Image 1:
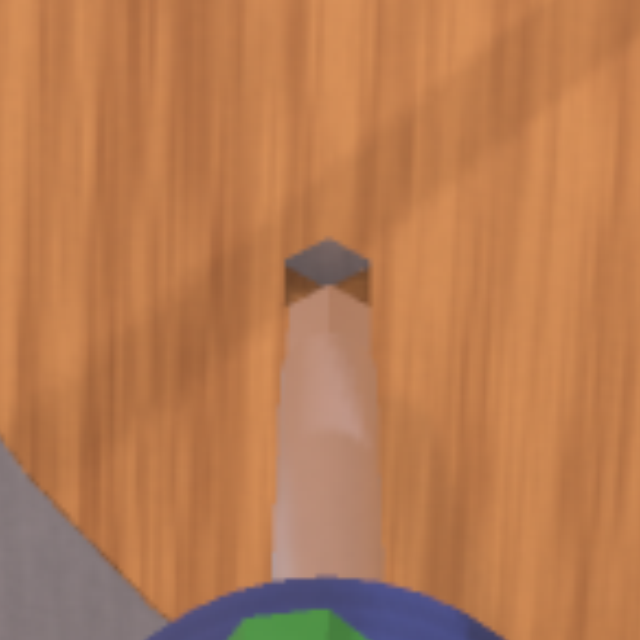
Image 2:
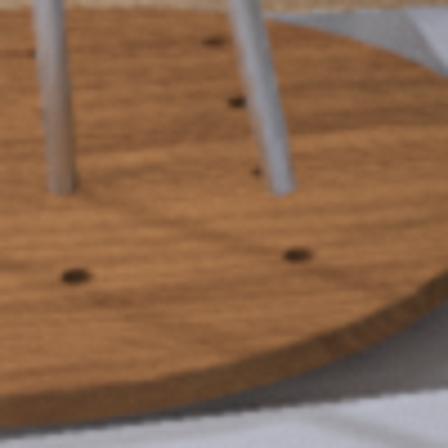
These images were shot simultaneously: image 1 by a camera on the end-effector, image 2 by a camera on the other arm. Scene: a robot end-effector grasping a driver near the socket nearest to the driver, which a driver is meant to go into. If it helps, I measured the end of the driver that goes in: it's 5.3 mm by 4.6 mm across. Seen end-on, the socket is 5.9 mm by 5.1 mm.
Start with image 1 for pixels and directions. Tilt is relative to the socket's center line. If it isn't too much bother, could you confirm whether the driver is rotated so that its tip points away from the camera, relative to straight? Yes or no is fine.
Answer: Yes

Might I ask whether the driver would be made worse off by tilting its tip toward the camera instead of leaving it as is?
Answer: No

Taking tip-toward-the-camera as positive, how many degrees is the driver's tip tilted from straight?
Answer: -9 degrees

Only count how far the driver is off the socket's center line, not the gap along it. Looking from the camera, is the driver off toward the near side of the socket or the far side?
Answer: Near side

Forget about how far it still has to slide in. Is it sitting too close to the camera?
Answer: Yes

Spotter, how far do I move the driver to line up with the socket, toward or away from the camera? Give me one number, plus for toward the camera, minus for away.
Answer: -2.8 mm
